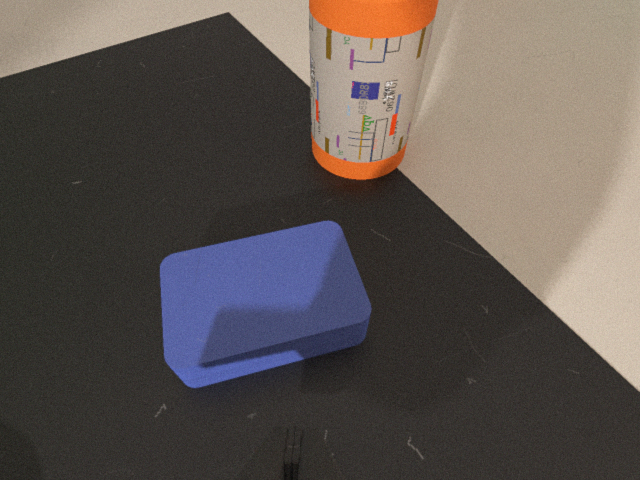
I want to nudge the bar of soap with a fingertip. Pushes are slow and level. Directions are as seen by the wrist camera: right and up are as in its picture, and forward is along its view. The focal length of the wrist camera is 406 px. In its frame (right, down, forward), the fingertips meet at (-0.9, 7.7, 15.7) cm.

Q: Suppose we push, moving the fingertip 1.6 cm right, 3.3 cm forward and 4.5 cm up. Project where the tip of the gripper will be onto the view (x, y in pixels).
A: (333, 307)

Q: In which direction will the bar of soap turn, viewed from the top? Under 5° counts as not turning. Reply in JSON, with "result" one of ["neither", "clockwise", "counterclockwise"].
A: {"result": "counterclockwise"}

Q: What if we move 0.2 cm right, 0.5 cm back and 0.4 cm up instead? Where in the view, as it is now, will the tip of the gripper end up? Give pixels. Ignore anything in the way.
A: (299, 432)
